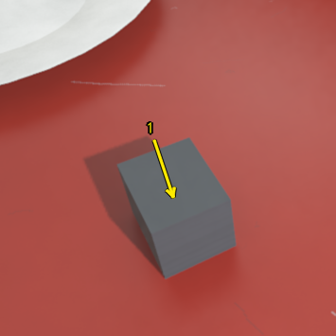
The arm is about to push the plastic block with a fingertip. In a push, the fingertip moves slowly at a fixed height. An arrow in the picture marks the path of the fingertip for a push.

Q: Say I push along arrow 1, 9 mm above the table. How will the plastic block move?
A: It slides along with almost no turn.

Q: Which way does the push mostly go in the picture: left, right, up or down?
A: down

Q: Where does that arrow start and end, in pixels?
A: From (154, 140) to (173, 196)
